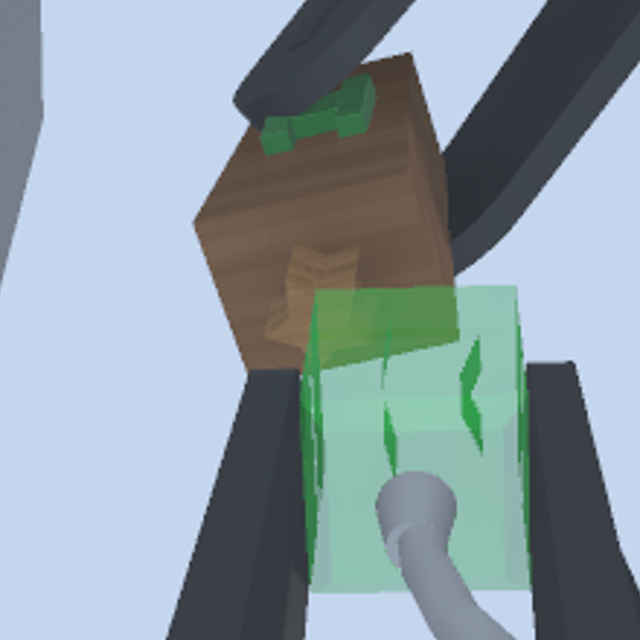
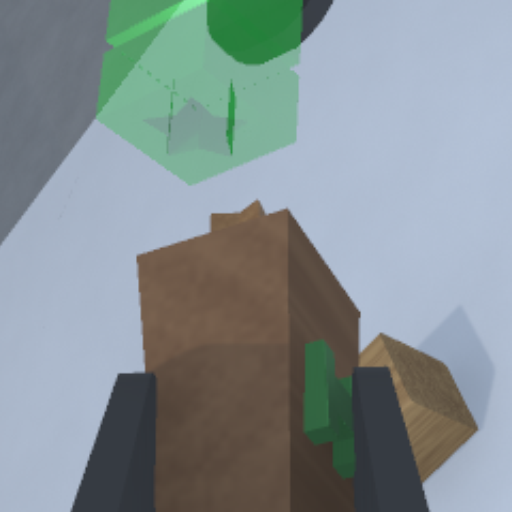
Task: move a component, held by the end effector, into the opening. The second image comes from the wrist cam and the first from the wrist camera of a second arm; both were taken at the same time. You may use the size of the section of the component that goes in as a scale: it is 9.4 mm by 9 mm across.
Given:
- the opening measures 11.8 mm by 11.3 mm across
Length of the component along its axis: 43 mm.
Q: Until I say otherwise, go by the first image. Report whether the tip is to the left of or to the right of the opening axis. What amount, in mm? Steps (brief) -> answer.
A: Tip at [318, 327], opening at [418, 375]
Gap along the axis ≈ 8.4 mm
Pushed straight in, it lands at [312, 364]
Its miss has a component of 106.0 px to the left
Scale that way ≈ 12.21 px/mm
Offset = 106.0 / 12.21 = 8.7 mm
Answer: Left, 8.7 mm
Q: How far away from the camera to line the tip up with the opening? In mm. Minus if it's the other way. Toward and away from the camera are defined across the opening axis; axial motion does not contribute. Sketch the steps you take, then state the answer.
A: The first image: tip at [318, 327], opening at [418, 375]
The second image: tip at [249, 226], opening at [196, 130]
Let g be the gap along the axis, d the offset away from the first image's camera, and s the offset to the right in the first image
s ≈ -8.7 mm
In the first image it looks 4.0 mm out along the axis: 0.39 g - 0.92 d - 0.06 s = 4.0
In the second image it looks 10.0 mm out along the axis: 0.81 g + 0.44 d - 0.38 s = 10.0
Solving: g = 8.4 mm, d = -0.2 mm
Answer: +0.2
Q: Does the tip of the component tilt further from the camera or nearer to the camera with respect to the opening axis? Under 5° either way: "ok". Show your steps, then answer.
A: Tip at [318, 327]
30 mm back along its center line: [348, 178]
If it were straight, that would be at [333, 216]
The difference has a component of 40.1 px nearer to the camera
At about 9.58 px/mm, that's 40.1 / 9.58 = 4.2 mm
Its rear end leans asin(4.2 / 30) = 8° that way, so its tip points further from the camera
Answer: Further
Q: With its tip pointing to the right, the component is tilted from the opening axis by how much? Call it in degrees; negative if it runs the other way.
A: -2
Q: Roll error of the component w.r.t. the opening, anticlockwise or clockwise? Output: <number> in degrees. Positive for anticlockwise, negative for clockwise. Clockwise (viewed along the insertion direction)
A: -14
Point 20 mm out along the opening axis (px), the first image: [419, 290]
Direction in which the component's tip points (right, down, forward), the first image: [-0.10, 0.47, -0.88]
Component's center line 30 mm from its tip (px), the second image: [255, 461]
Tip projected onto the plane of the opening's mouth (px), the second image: [253, 163]
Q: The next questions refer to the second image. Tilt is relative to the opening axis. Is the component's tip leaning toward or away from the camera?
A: It's leaning away from the camera.
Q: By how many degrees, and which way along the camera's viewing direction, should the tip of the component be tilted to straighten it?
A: 7° toward the camera
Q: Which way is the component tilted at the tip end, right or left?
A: Left
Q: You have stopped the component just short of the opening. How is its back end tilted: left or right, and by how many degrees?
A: Right, 4°
